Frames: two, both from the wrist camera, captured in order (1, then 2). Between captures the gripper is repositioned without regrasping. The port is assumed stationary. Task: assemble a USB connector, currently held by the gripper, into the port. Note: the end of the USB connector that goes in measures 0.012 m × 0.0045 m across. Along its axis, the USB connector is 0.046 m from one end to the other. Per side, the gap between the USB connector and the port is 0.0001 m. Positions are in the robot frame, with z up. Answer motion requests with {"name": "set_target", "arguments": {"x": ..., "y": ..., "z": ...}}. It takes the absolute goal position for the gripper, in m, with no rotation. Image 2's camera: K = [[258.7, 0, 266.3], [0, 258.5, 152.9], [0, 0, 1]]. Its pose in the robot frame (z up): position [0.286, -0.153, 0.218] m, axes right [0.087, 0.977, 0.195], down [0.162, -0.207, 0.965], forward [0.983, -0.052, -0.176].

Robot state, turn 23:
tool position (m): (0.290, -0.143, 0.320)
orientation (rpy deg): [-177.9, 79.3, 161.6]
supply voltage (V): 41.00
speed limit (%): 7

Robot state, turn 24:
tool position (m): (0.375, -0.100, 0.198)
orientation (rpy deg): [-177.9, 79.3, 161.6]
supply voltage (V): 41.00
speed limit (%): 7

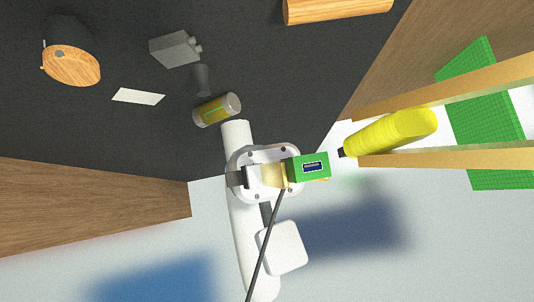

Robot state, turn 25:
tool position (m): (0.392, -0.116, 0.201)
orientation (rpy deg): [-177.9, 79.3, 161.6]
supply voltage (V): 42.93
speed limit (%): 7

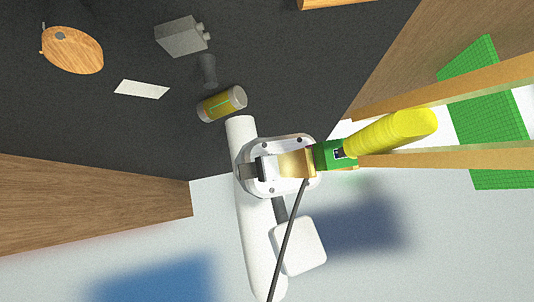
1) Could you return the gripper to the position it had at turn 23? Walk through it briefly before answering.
Now at (0.392, -0.116, 0.201)
Move by (-0.102, -0.027, 0.119)
x: 0.392 - 0.102 = 0.290
y: -0.116 - 0.027 = -0.143
z: 0.201 + 0.119 = 0.320
Final answer: {"name": "set_target", "arguments": {"x": 0.290, "y": -0.143, "z": 0.320}}
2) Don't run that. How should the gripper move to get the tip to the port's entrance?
{"name": "set_target", "arguments": {"x": 0.402, "y": -0.116, "z": 0.200}}
